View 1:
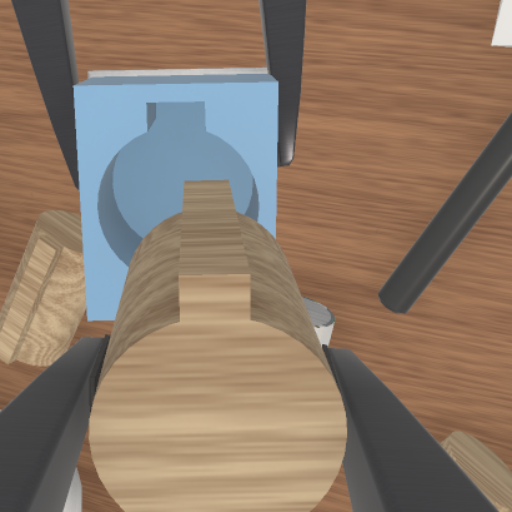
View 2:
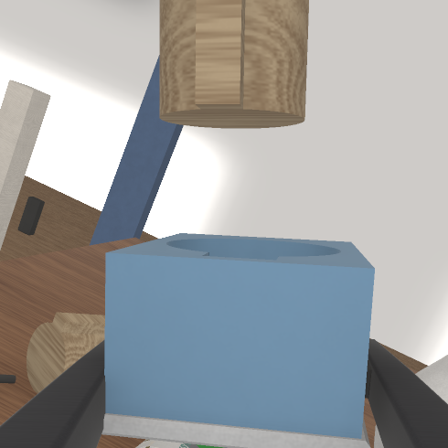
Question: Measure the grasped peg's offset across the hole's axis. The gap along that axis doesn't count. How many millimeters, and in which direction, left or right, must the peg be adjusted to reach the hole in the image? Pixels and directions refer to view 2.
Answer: 6 mm, right

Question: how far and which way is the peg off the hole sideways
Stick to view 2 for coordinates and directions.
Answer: 6 mm left

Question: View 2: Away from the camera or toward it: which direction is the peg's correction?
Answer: Toward the camera.

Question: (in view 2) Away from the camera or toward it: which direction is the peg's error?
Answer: Away from the camera.
